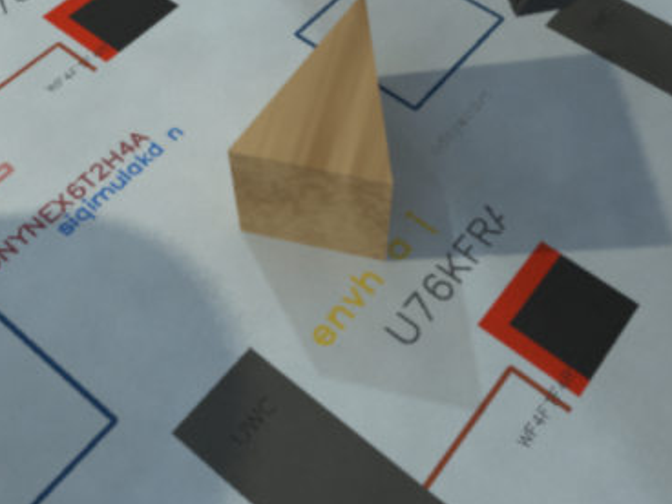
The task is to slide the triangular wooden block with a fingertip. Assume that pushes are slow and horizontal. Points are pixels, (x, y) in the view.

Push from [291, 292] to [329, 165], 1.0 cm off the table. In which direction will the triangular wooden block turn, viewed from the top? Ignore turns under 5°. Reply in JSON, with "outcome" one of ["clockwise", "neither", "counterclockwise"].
{"outcome": "neither"}
